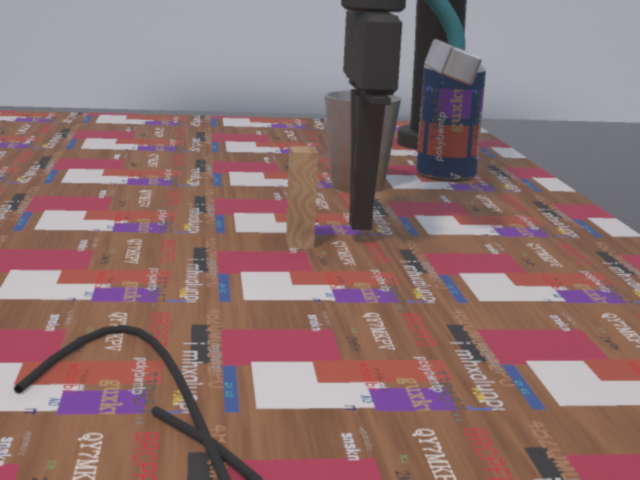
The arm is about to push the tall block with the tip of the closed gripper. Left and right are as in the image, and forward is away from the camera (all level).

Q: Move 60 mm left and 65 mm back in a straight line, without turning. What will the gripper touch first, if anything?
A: The tall block
